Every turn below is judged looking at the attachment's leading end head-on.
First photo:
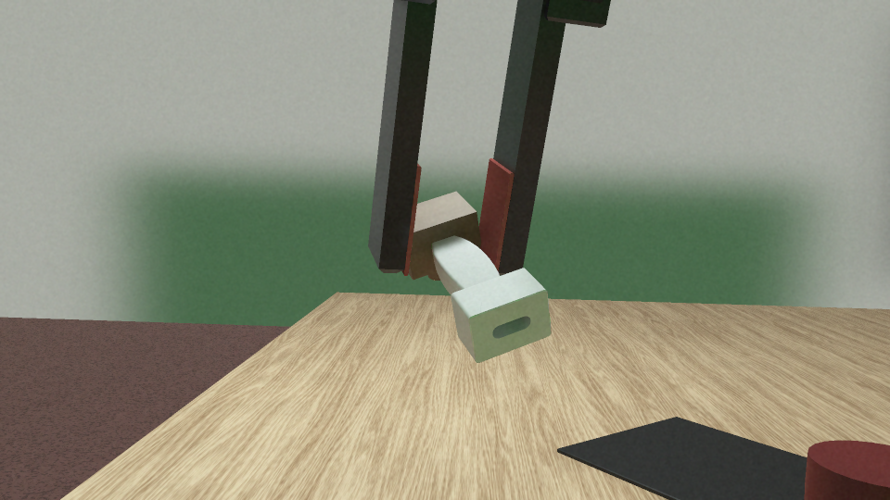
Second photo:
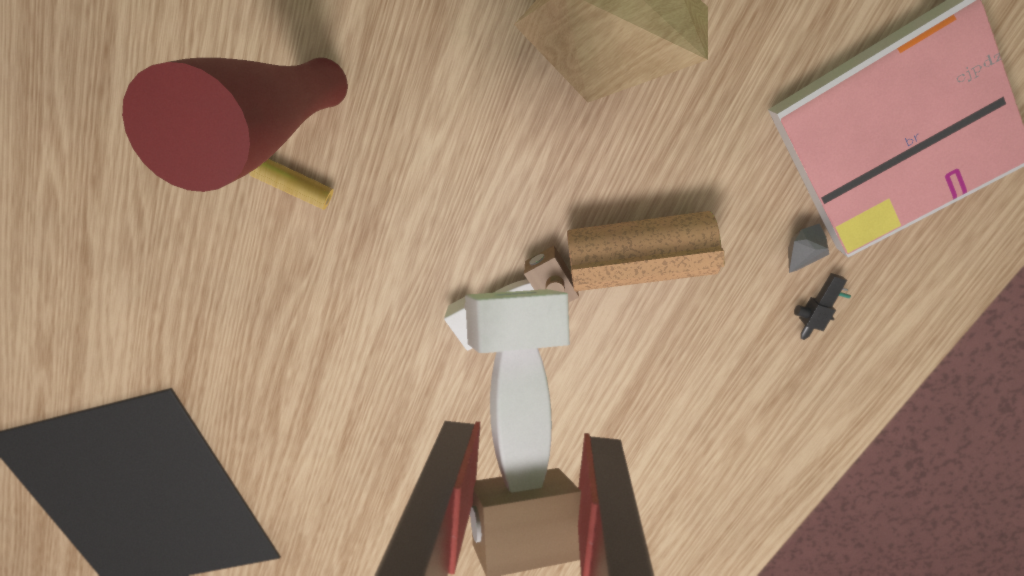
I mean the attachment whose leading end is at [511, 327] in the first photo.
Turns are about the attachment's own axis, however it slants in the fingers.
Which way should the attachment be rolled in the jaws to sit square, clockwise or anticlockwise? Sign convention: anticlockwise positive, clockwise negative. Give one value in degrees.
-19
